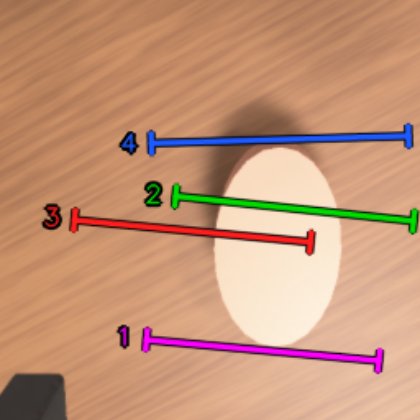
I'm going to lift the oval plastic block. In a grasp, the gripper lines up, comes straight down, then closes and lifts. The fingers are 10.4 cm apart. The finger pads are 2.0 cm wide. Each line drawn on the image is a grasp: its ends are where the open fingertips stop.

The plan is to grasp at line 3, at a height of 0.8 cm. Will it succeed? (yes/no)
no
